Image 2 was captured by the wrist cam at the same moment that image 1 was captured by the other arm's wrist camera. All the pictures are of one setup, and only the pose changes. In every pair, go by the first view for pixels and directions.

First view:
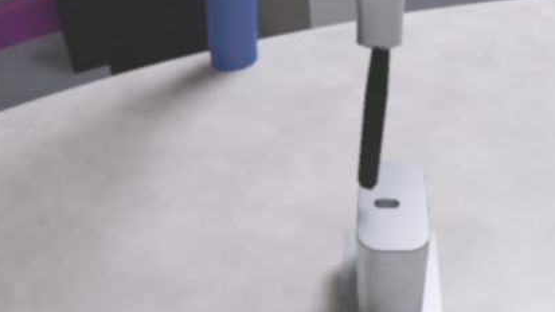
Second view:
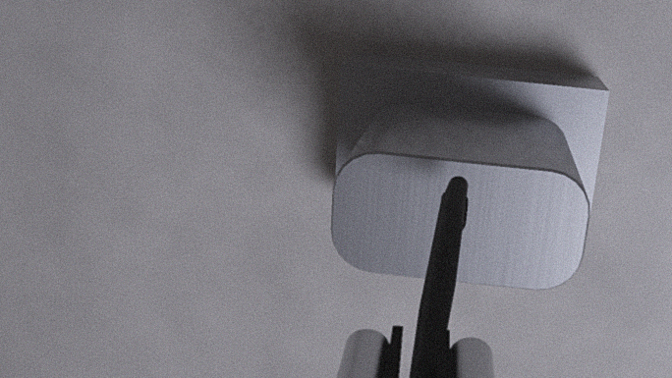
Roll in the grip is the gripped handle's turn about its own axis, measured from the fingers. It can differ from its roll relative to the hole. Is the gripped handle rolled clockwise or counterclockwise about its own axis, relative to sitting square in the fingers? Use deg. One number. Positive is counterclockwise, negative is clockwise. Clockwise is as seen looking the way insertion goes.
-16.5
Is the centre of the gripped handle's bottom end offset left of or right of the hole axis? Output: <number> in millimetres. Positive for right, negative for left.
-10
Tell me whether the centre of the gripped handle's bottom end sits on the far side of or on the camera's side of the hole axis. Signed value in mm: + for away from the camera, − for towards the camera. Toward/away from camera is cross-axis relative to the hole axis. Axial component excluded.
0
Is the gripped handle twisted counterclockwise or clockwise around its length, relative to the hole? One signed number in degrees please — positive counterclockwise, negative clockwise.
-16.7
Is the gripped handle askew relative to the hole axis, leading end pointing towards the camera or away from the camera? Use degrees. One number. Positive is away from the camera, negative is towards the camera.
0.5

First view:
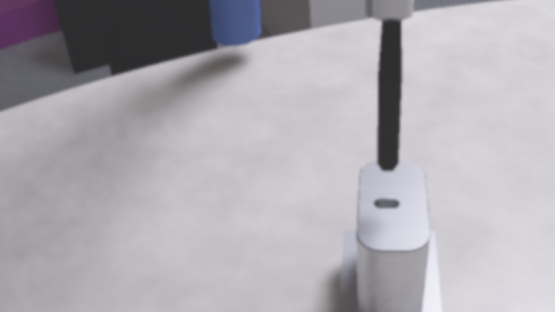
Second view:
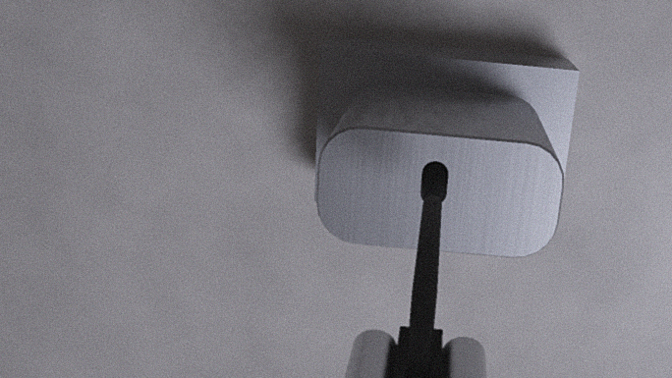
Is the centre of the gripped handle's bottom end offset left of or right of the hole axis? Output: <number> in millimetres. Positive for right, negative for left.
0
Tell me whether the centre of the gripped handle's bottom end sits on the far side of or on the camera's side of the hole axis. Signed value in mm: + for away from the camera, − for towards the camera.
0
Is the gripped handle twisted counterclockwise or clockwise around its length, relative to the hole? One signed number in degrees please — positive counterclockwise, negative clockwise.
0.0
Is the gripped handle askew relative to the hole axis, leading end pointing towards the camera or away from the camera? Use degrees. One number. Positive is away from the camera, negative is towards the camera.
0.0

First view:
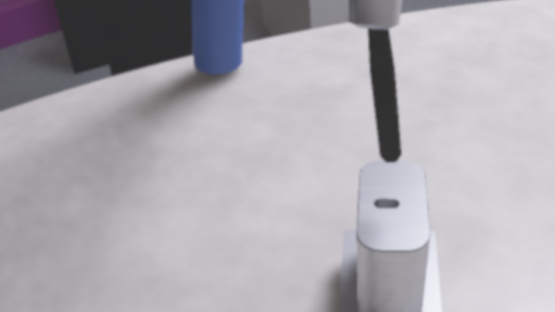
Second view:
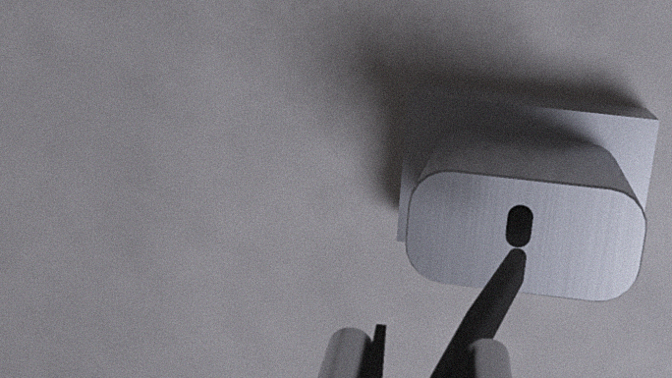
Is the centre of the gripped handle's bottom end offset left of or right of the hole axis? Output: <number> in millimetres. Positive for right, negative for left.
2
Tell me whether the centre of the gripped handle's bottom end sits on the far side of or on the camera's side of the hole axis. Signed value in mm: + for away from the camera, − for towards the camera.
0
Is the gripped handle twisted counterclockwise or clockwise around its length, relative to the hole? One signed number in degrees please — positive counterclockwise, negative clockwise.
0.0
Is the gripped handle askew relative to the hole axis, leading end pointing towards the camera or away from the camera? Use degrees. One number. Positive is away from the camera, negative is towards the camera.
9.0

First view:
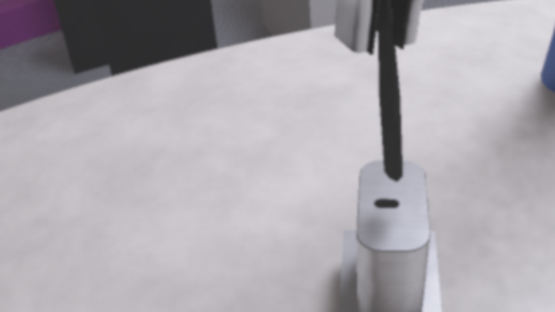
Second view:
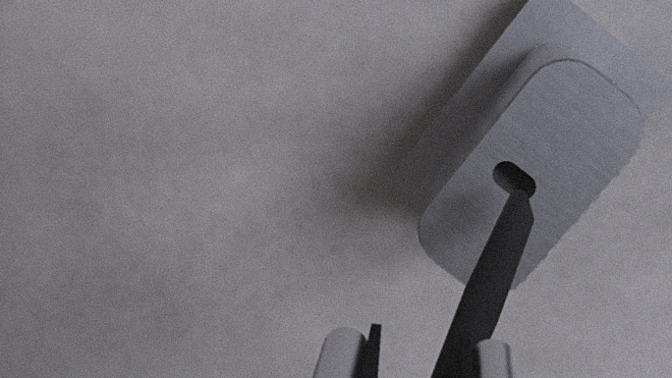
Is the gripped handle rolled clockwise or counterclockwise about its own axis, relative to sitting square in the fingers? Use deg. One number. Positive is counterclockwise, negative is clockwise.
22.9
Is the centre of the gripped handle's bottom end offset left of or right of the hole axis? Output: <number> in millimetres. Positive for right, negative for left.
3
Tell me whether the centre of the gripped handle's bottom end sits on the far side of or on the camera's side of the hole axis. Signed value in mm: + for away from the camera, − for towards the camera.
0
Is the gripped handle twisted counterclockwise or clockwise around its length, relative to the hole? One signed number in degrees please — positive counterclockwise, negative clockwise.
-35.7
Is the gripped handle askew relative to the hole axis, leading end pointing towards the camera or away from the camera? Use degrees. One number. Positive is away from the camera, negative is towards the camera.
9.9

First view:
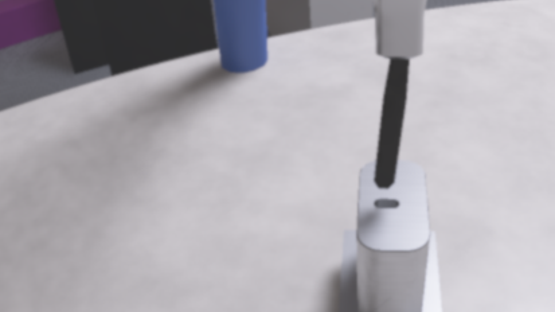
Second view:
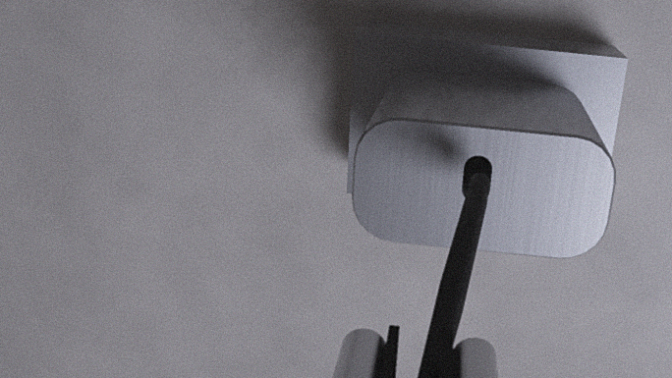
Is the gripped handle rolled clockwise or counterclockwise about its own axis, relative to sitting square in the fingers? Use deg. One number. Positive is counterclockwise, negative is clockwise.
0.3
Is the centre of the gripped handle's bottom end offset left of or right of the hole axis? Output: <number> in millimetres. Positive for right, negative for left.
-2
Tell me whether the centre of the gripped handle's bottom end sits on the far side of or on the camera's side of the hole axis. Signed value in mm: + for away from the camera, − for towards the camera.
1
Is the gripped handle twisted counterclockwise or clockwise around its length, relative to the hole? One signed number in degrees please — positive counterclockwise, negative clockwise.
0.0
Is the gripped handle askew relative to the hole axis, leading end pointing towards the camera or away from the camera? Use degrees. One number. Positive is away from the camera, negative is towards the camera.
5.2
